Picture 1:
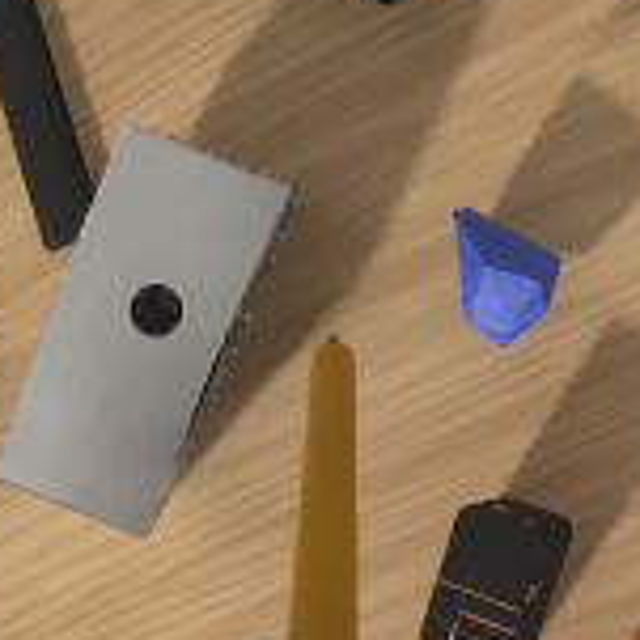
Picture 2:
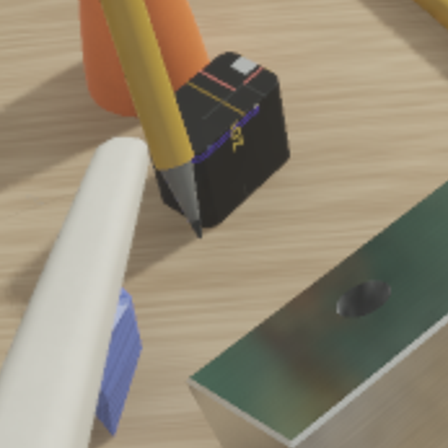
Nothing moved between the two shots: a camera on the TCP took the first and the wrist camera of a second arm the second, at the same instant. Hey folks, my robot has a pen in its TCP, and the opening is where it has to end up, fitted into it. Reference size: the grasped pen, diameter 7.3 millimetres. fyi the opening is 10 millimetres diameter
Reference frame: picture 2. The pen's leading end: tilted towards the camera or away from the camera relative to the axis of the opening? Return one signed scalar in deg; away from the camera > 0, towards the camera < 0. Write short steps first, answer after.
If it were straight, the pen would be seen about 64° from end-on
It's seen about 71° from end-on
Its tail end leans 71 - 64 = 7° away from the camera, so its leading end points towards the camera
=> -7
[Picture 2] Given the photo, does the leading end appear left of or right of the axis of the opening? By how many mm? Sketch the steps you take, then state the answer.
Leading end at (200, 238), opening at (363, 299)
Gap along the axis ≈ 11.0 mm
Pushed straight in, it lands at (224, 285)
Its miss has a component of 119.5 px left
Scale that way ≈ 5.6 px/mm
Offset = 119.5 / 5.6 = 21.3 mm
=> left, 21.3 mm
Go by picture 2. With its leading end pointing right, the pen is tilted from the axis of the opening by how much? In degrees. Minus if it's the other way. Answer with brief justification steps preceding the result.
Leading end at (200, 238)
30 mm back along its center line: (149, 85)
If it were straight, that would be at (132, 99)
The difference has a component of 20.6 px right
At about 5.7 px/mm, that's 20.6 / 5.7 = 3.6 mm
Its tail end leans asin(3.6 / 30) = 7° that way, so its leading end points left
=> -7
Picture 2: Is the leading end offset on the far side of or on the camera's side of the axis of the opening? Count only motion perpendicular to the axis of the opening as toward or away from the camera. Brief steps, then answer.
Leading end at (200, 238), opening at (363, 299)
Gap along the axis ≈ 11.0 mm
Pushed straight in, it lands at (224, 285)
Its miss has a component of 72.2 px away from the camera
Scale that way ≈ 2.81 px/mm
Offset = 72.2 / 2.81 = 25.7 mm
=> far side
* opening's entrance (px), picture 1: (156, 310)
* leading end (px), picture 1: (334, 334)
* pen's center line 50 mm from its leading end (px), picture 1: (329, 438)
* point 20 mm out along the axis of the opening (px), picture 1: (137, 322)
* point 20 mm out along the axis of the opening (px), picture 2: (321, 203)
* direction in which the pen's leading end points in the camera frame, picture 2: [0.26, 0.91, 0.32]
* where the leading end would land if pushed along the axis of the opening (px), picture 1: (335, 328)
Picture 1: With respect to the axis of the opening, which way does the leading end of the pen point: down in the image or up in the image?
up
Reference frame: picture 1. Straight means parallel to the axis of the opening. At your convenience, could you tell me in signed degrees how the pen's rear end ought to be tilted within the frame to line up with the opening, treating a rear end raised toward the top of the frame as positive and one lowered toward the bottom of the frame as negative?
+10°
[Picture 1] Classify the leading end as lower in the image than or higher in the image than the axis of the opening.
lower
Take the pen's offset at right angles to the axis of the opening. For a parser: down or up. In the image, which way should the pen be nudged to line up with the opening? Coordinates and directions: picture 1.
up
